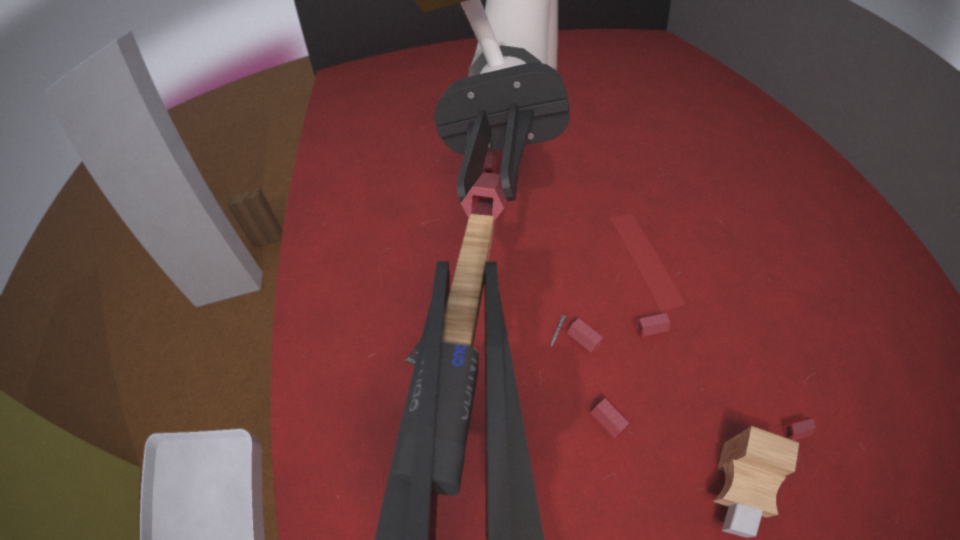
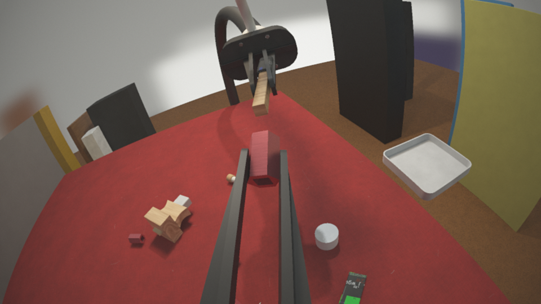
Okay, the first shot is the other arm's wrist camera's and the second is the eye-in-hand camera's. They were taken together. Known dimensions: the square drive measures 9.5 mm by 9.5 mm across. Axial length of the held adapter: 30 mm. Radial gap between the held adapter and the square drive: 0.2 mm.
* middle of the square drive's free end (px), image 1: (481, 224)
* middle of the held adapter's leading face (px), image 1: (482, 206)
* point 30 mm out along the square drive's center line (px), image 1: (489, 186)
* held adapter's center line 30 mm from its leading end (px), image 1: (491, 189)
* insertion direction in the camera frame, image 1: [-0.13, 0.68, -0.72]
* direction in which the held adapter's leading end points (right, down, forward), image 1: [-0.17, 0.45, -0.88]
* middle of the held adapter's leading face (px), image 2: (264, 138)
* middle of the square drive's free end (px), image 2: (260, 110)
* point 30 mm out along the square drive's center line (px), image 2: (256, 136)
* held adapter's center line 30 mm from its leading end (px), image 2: (263, 181)
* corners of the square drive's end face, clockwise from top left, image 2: (251, 106), (264, 103), (268, 114), (255, 117)
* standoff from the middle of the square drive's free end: 2.42 cm
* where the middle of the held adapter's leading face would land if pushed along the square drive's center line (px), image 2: (266, 118)
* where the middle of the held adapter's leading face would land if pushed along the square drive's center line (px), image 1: (474, 238)

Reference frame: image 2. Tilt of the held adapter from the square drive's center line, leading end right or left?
left

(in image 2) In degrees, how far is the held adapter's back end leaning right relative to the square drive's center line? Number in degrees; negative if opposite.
3

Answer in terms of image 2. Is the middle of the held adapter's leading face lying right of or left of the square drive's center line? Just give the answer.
right

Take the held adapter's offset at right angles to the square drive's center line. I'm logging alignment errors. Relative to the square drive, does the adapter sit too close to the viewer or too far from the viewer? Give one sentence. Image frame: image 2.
It sits too far from the viewer.

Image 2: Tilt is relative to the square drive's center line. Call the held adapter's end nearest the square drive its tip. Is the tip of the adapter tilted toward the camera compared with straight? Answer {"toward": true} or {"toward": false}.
{"toward": true}

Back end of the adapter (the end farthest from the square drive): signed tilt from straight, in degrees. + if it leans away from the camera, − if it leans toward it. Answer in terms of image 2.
16°
